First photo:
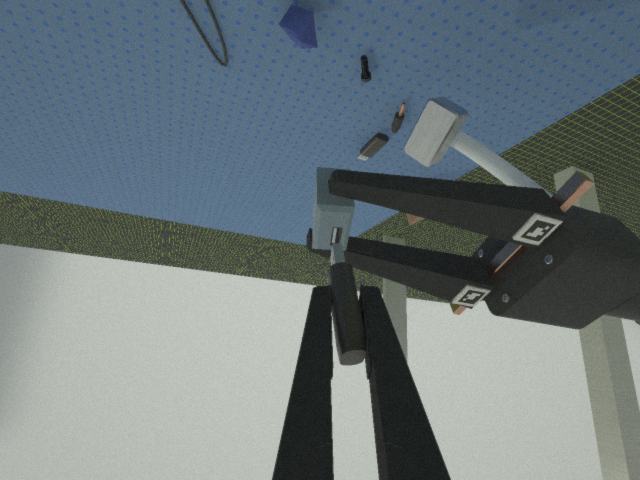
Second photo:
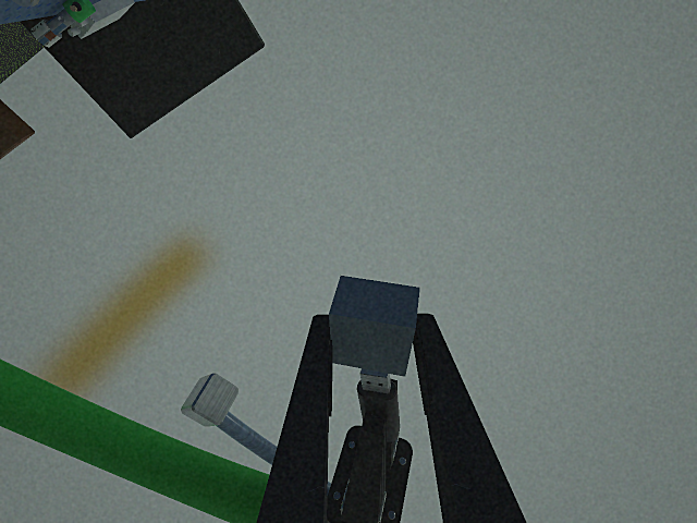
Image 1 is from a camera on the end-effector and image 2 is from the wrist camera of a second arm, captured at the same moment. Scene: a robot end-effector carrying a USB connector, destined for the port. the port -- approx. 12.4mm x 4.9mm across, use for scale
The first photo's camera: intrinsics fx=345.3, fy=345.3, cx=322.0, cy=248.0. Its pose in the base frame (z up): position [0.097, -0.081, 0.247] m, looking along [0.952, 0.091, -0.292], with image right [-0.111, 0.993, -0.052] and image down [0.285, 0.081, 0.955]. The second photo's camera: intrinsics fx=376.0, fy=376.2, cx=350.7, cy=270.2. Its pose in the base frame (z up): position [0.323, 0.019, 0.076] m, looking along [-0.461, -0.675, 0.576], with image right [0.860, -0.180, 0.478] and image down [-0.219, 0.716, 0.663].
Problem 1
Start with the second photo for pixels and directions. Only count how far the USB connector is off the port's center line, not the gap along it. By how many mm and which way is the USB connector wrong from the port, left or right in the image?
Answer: 1.3 mm left
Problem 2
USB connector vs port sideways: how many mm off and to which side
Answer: 1.3 mm, left
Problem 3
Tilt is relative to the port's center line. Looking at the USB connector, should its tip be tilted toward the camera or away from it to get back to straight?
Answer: toward
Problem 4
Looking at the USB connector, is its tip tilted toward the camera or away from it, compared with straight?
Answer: away
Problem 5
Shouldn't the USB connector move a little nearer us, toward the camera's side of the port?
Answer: Yes
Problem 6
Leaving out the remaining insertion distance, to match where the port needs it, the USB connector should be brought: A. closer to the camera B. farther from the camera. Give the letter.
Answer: A
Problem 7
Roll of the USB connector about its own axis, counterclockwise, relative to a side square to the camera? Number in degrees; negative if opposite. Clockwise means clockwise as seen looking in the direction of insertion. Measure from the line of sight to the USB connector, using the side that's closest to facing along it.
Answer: +19
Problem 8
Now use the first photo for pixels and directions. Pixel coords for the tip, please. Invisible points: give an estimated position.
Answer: [336, 251]
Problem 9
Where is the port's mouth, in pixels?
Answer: [336, 236]
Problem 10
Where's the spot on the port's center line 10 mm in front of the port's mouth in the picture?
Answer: [336, 251]
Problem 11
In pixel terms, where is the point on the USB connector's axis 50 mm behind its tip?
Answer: [352, 357]
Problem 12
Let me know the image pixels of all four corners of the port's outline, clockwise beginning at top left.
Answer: [332, 226], [342, 227], [339, 246], [329, 245]
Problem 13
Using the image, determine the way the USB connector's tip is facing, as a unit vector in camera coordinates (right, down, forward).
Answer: [-0.10, -0.80, 0.60]
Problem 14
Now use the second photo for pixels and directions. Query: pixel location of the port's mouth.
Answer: [378, 359]
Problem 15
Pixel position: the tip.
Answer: [374, 371]
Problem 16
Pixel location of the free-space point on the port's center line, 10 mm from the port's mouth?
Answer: [377, 371]
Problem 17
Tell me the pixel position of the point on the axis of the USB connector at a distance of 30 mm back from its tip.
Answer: [379, 409]
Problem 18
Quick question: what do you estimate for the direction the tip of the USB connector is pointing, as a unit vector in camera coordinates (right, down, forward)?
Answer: [-0.12, -0.77, -0.62]
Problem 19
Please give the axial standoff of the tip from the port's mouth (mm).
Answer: 11.4 mm
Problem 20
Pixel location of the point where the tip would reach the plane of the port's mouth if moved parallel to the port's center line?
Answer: [375, 357]
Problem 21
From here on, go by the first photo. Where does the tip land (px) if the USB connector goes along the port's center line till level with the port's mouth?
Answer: [335, 234]
